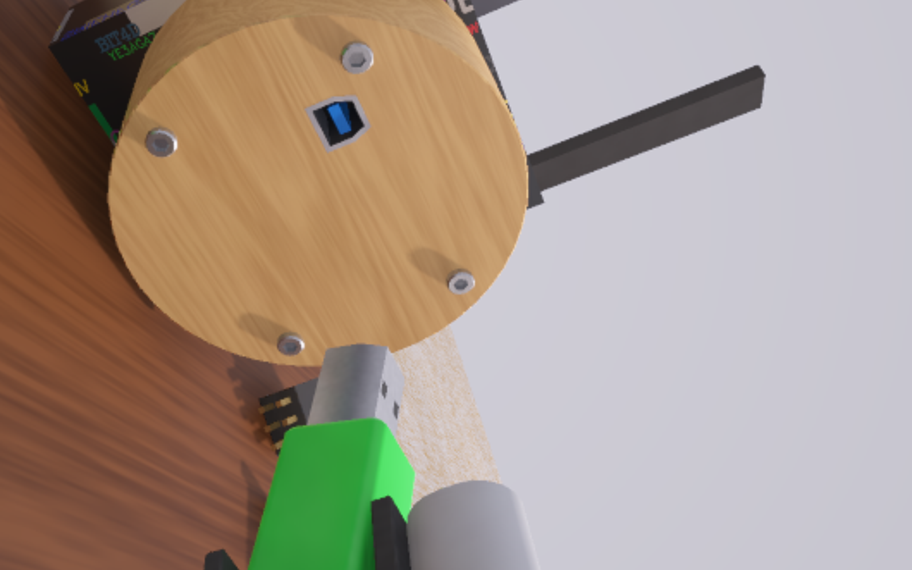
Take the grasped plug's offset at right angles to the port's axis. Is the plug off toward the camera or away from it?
toward
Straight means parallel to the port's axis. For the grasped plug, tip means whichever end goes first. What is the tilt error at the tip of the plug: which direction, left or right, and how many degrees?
Right, 14°
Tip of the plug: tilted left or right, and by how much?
Right by 14°
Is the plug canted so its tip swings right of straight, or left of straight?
Right
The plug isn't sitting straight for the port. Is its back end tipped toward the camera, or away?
Away
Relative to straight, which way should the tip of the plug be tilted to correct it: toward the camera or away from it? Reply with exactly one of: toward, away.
away
